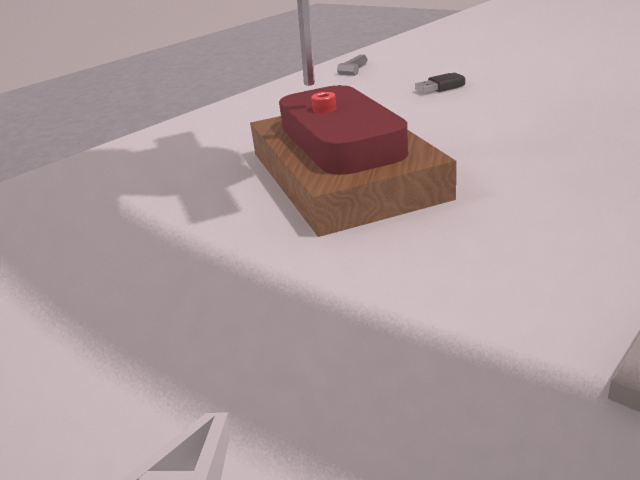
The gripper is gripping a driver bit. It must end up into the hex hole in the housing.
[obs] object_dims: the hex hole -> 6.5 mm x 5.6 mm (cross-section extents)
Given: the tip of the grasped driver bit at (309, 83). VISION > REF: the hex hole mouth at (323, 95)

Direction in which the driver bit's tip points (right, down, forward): [0.06, 0.80, 0.60]
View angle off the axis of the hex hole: 73°
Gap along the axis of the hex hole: 5.0 mm
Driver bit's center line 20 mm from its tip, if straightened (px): (304, 43)
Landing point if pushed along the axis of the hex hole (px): (310, 93)
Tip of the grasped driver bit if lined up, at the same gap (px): (322, 85)
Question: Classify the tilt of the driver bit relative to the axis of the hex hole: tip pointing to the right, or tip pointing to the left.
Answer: Left
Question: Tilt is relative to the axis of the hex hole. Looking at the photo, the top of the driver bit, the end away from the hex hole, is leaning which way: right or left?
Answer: right
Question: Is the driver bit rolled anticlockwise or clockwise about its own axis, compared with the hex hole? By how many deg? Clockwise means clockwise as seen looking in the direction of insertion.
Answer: Unclear from this view: somewhere between 5° clockwise and 34° anticlockwise. A closer look or another angle would help.
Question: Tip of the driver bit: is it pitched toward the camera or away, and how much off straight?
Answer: Away, 7°
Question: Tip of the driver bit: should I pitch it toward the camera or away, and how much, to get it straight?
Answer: Toward, 7°
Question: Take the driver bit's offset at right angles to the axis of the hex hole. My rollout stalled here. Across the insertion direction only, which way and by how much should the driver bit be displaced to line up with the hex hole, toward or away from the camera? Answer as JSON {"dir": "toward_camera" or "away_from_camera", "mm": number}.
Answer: {"dir": "toward_camera", "mm": 5.6}
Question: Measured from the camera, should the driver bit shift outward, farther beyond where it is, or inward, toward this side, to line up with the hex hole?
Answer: Inward
